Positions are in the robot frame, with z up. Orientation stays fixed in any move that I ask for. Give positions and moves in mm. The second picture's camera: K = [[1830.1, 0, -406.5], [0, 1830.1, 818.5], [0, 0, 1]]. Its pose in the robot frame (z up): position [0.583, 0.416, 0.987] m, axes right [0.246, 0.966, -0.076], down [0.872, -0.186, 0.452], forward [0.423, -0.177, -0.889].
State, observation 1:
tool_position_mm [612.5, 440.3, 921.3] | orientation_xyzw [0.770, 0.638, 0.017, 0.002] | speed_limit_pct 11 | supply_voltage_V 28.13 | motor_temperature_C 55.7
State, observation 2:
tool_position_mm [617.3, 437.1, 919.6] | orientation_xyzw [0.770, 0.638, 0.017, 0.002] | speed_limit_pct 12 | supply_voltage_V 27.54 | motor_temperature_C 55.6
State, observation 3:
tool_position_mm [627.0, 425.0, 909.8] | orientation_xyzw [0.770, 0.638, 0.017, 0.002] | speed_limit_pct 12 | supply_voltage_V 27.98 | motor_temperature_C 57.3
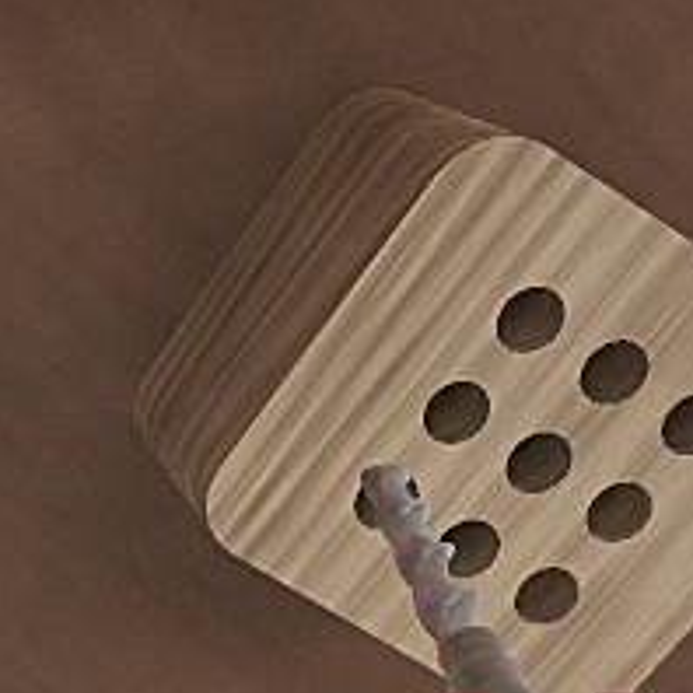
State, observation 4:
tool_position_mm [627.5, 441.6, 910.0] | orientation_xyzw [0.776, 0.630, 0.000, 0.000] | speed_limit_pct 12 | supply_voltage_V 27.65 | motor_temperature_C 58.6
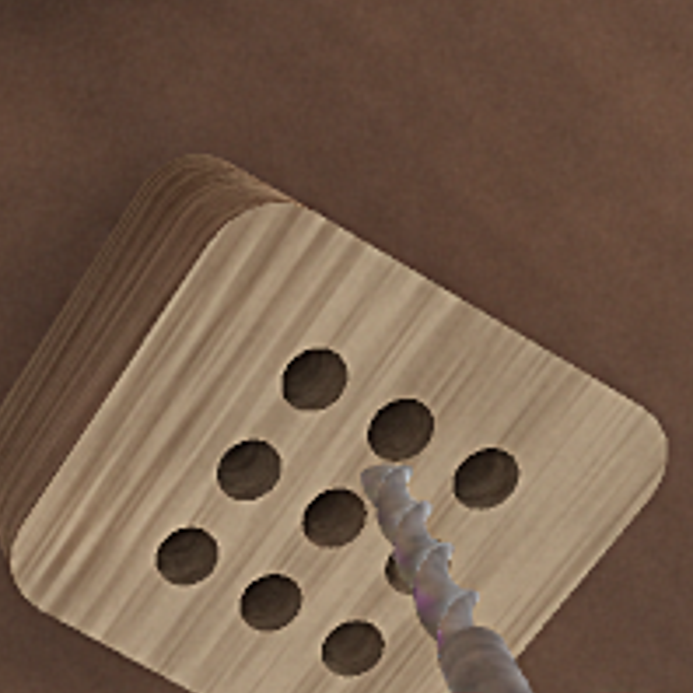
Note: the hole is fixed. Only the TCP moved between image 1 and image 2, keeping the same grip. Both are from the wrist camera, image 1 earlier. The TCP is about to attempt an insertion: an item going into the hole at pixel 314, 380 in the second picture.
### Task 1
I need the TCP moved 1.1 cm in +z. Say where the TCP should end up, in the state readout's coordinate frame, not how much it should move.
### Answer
[627.5, 441.6, 921.0]
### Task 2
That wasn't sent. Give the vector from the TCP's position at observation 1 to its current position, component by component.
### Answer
[15.0, 1.3, -11.3]
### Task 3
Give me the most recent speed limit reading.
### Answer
12%
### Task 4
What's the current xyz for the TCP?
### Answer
[627.5, 441.6, 910.0]
